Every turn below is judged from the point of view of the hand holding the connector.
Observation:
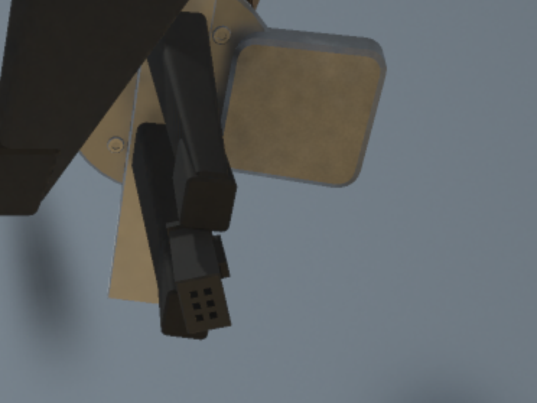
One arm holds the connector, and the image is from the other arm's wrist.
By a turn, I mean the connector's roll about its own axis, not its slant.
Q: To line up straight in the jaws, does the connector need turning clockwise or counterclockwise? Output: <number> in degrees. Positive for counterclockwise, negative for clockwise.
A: 21
